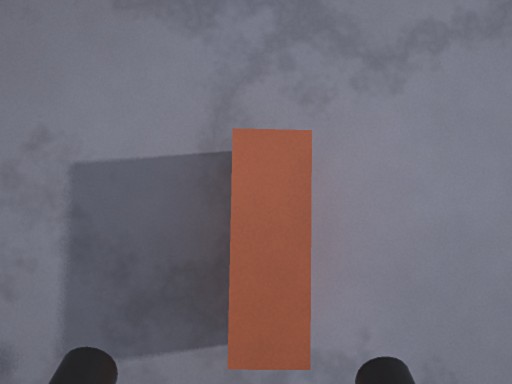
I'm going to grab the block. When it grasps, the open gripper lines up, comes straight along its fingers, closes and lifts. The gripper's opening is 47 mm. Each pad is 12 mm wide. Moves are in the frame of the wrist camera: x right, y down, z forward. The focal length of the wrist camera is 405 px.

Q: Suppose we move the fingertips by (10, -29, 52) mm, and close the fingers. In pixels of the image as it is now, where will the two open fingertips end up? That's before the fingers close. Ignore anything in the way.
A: (202, 208) and (345, 213)

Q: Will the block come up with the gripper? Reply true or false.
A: true
